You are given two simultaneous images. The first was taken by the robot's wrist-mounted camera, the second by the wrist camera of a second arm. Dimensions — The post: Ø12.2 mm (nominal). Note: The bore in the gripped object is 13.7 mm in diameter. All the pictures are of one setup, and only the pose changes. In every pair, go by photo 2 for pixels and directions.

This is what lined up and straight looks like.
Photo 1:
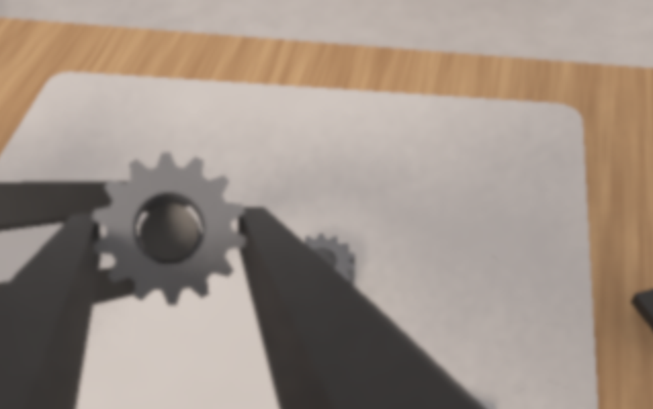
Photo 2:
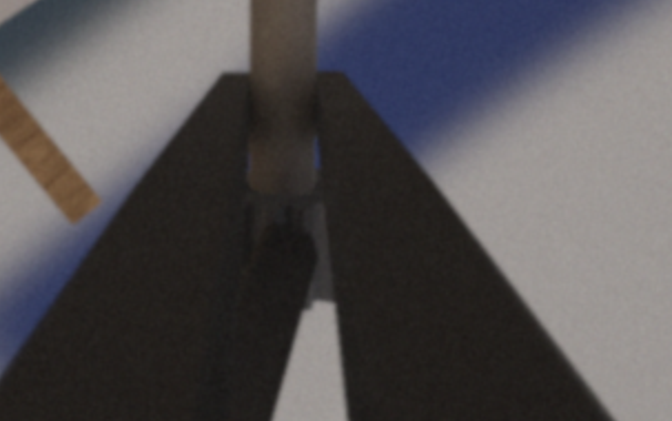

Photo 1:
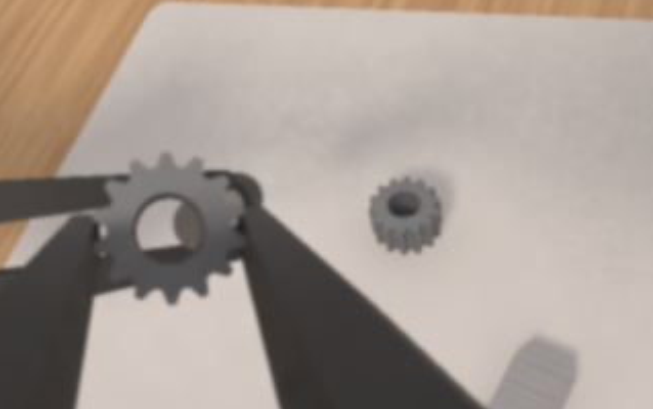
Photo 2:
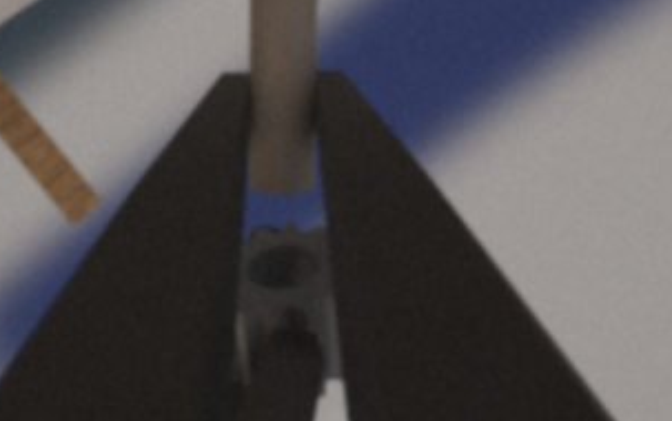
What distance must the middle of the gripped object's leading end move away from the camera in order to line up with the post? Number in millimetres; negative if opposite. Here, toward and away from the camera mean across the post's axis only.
4.1
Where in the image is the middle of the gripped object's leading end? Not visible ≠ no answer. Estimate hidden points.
[283, 266]
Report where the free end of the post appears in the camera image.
[281, 185]
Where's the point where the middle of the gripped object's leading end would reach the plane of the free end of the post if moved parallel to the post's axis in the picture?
[284, 191]

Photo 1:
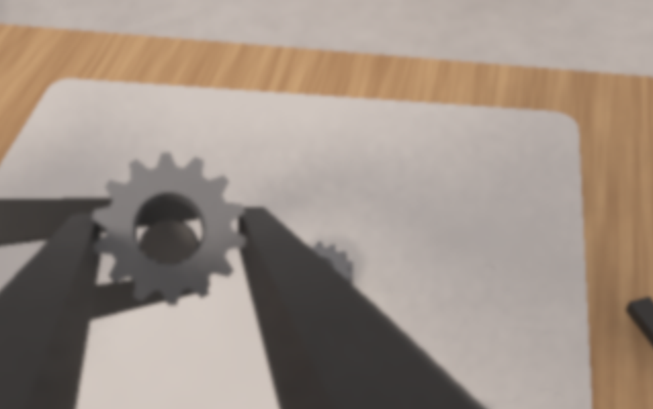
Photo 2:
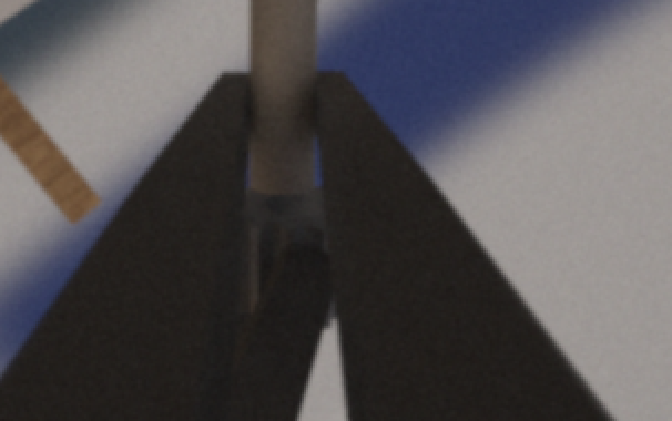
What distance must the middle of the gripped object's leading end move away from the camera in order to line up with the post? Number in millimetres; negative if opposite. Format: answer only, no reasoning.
-0.6
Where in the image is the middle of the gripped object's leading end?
[299, 203]
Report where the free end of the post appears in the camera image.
[281, 185]
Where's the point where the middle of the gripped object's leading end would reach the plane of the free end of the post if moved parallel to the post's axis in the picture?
[299, 184]

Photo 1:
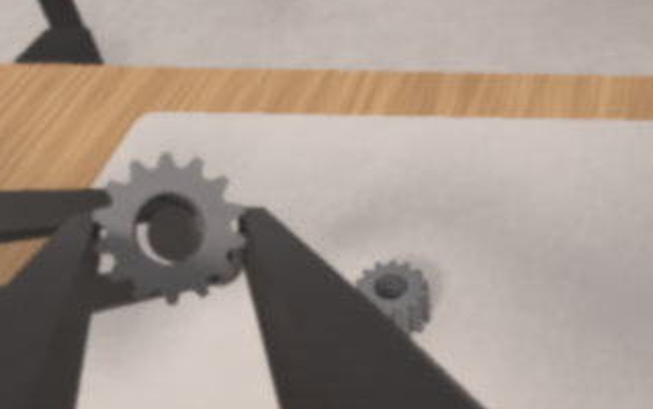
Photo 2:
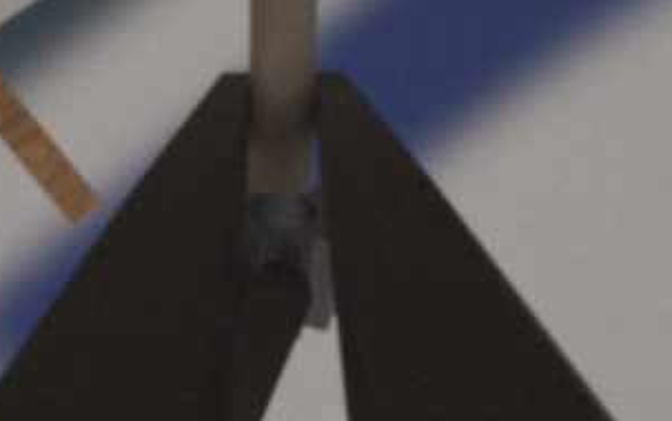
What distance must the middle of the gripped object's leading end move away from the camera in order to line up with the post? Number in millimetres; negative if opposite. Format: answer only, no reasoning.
0.2
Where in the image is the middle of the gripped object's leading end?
[281, 208]
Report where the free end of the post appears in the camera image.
[281, 185]
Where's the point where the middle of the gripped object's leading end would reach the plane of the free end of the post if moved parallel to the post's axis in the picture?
[281, 185]

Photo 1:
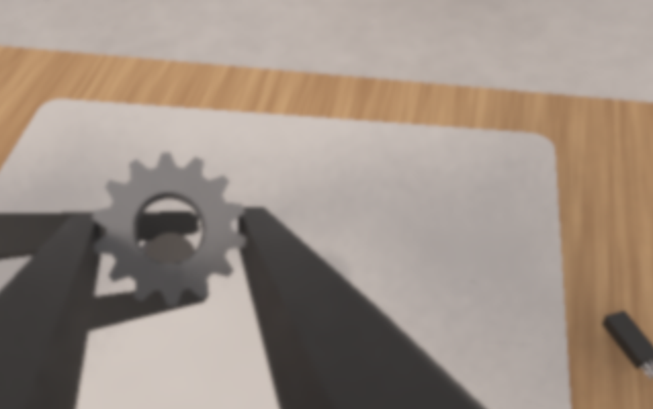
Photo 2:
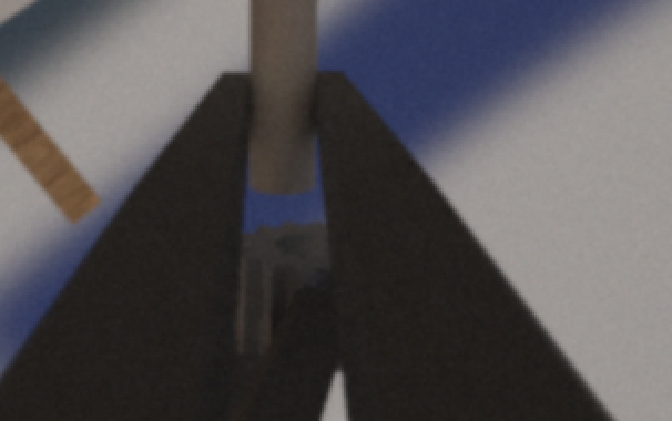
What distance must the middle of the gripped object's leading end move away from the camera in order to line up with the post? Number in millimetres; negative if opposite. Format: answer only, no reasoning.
-0.3
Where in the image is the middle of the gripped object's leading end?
[311, 244]
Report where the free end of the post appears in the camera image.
[281, 185]
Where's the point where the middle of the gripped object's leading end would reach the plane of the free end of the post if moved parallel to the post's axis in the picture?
[312, 184]

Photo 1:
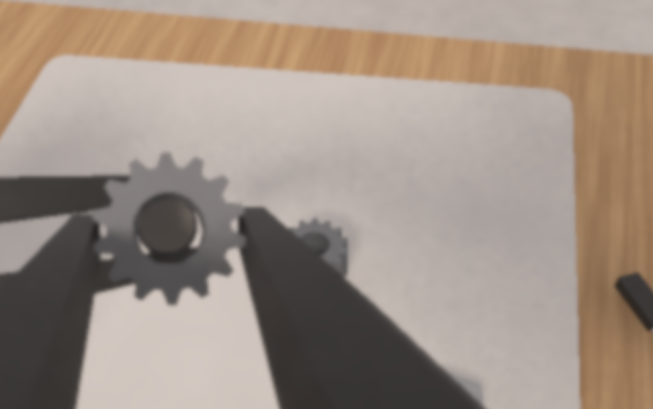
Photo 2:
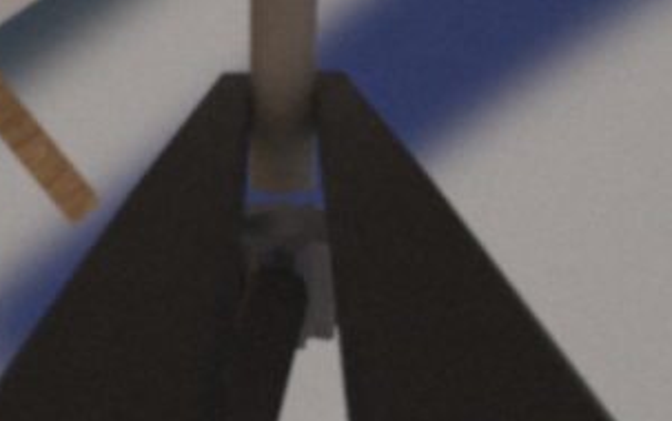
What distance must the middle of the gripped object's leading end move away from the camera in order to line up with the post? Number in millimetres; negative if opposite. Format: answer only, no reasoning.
-0.3
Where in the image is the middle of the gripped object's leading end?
[272, 223]
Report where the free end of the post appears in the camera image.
[281, 185]
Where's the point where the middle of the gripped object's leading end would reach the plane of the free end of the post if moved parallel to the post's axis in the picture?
[273, 184]
